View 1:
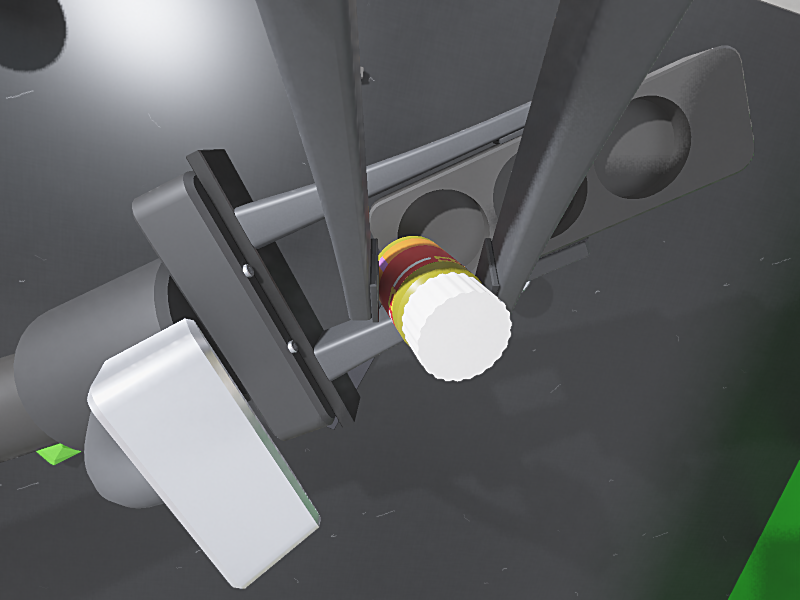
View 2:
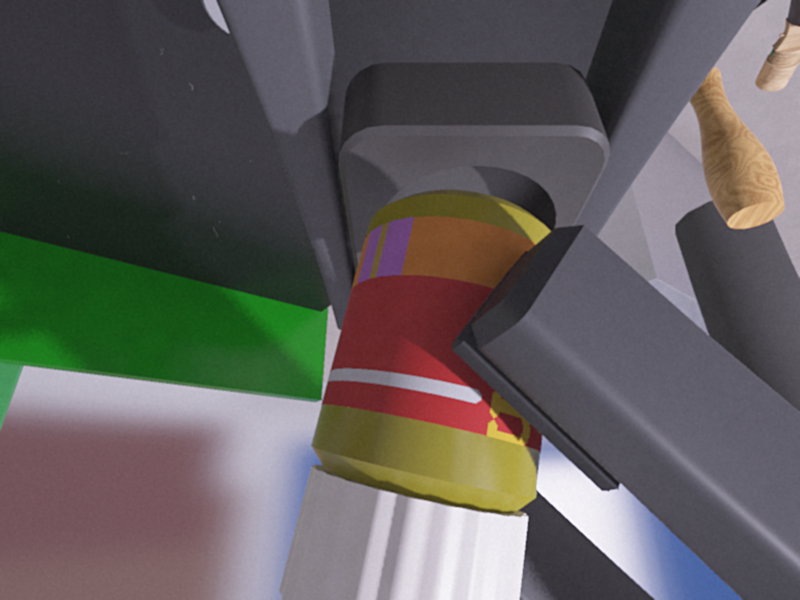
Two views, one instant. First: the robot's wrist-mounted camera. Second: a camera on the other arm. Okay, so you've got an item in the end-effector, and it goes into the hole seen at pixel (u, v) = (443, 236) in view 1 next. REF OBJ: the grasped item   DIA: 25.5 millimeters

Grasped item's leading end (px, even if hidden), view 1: [408, 272]
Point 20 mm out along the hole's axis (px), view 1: [451, 248]
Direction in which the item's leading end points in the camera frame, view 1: [-0.29, -0.41, 0.86]
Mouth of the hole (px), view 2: [464, 234]
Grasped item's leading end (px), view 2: [463, 236]
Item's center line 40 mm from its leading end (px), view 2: [402, 563]
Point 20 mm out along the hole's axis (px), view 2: [473, 332]
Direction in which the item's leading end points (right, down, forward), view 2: [0.21, -0.93, 0.31]
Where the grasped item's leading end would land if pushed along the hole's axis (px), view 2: [456, 168]
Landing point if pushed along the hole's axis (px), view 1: [406, 262]

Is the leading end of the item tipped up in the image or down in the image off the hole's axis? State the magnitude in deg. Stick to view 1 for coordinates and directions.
Up, 6.2°

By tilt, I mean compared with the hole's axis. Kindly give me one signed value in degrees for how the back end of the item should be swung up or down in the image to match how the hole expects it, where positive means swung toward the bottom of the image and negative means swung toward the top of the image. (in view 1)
-6.2°

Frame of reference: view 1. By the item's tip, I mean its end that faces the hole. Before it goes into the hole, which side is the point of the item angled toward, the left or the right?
It's angled toward the left.

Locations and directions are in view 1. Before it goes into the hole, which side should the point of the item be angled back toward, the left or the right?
It should be angled back toward the right.

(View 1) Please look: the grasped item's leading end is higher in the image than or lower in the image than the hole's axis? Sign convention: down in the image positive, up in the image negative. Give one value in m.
+0.0091

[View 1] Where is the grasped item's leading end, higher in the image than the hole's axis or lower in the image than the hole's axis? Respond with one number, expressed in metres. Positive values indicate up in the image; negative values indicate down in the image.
-0.0091
